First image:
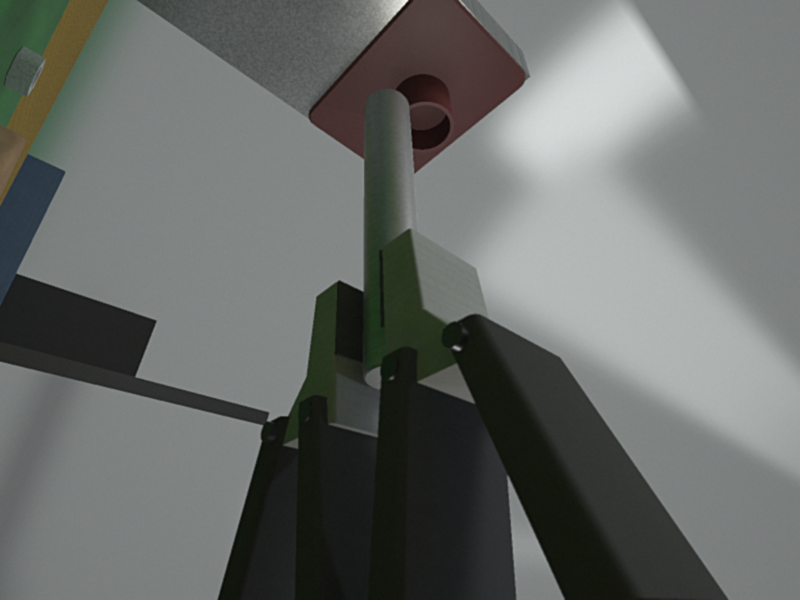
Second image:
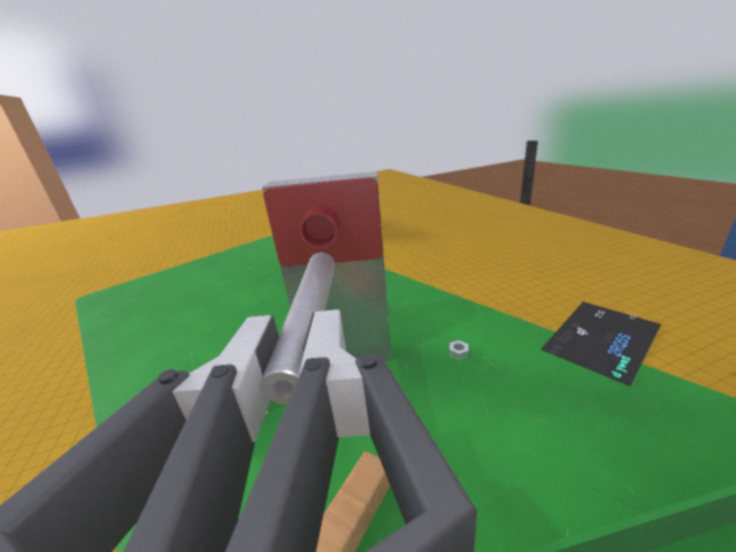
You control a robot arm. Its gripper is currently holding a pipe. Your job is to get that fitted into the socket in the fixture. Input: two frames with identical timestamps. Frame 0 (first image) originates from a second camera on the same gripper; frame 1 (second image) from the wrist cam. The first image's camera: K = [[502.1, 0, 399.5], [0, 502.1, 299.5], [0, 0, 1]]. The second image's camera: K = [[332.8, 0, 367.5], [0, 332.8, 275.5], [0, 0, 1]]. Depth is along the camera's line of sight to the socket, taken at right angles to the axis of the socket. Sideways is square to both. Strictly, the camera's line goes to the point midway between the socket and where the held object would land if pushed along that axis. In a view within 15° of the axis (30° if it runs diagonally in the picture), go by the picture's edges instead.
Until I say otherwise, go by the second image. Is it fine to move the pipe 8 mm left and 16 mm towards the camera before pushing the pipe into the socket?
Yes. It's already straight, so go ahead.
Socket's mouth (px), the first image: [424, 128]
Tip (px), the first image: [386, 109]
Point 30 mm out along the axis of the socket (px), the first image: [430, 189]
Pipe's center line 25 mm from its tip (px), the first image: [388, 162]
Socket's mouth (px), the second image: [318, 231]
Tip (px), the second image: [322, 264]
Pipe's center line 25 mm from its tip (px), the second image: [315, 285]
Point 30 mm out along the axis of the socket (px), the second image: [309, 251]
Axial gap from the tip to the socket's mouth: 6 mm
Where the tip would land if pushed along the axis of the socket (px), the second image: [323, 260]
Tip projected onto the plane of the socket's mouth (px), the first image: [386, 97]
